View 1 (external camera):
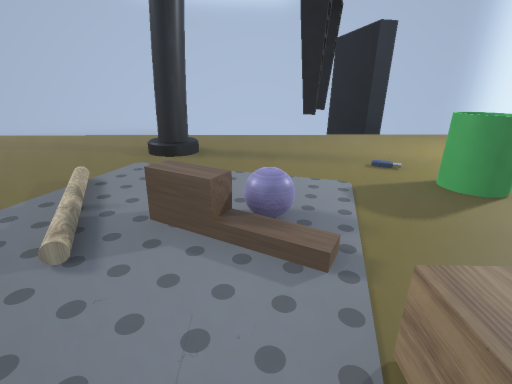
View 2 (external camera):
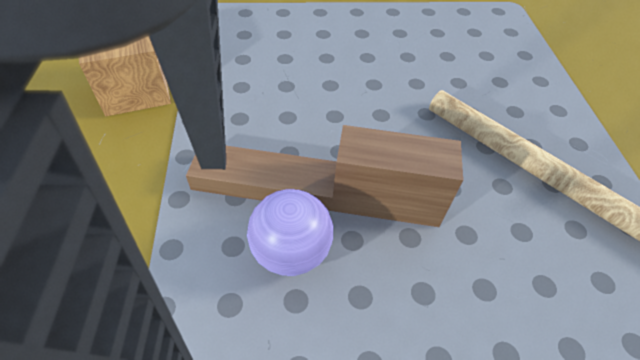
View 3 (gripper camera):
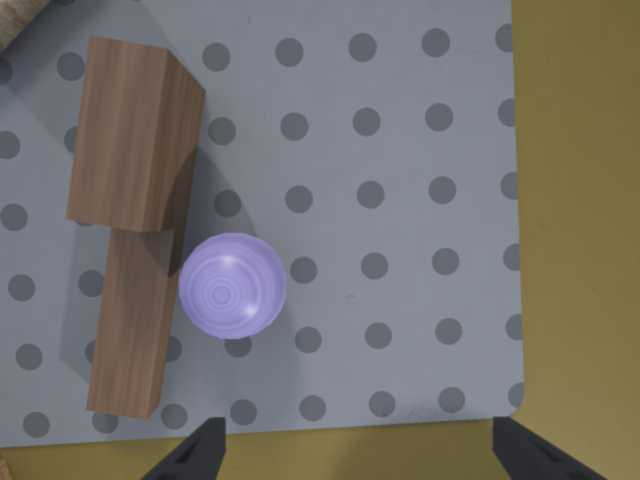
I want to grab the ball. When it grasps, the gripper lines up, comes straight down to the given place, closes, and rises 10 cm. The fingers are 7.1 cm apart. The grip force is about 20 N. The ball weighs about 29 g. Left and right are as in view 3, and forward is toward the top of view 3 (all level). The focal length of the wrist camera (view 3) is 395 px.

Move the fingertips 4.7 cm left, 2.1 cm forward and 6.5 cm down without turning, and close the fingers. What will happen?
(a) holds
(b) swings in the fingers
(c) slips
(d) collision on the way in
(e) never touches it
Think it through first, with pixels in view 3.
Open fingertips: [151, 303] and [317, 302]
Their height above the table: 2.5 cm
Way in: clear.
The fingers overlap it by 2.0 cm from their tips.
Width at the pads: 4.3 cm
Once gripped, the pads press on it about 10° from head-on.
Weight: about 29 g
Center of mass: [234, 285], 0.7 cm horizontally from the middle of where it's gripped
The pads can hold that.
Answer: a

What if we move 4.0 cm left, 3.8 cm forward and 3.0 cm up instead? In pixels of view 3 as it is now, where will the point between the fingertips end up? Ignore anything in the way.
[159, 322]

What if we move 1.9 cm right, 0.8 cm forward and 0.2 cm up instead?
[433, 410]
